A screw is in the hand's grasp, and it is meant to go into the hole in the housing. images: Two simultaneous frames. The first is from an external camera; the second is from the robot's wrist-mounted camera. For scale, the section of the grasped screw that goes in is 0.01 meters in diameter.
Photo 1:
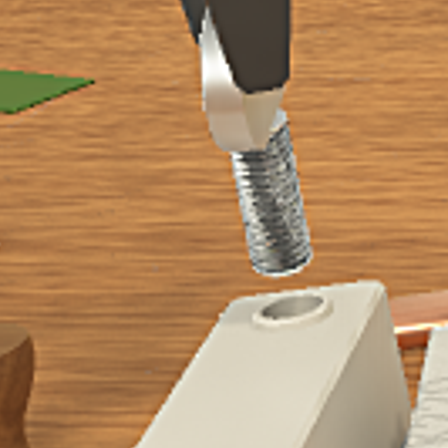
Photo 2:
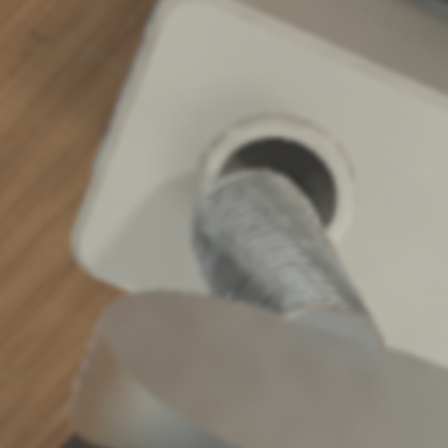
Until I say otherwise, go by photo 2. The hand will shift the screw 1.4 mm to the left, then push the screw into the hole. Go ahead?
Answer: No. That move goes the wrong way. Swing the screw's back end 14 degrees to the left and 4 degrees away from the viewer, pivoting on its leading end. Move the screw 1.4 mm to the right. Then slide it straight in.
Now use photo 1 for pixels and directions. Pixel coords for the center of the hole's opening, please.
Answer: (292, 307)
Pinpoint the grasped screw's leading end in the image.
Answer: (282, 261)
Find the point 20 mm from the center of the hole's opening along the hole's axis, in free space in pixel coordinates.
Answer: (265, 193)
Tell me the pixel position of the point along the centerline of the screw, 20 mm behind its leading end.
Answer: (262, 157)
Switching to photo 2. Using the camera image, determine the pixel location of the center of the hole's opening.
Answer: (276, 196)
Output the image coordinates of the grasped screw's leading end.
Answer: (251, 226)
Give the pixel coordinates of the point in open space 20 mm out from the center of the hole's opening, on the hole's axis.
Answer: (254, 293)
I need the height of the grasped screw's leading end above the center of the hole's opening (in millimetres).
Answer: 7.6
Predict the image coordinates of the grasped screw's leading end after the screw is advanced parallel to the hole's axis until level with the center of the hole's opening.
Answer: (259, 192)
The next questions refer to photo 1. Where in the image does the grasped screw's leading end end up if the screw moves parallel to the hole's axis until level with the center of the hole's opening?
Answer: (291, 304)
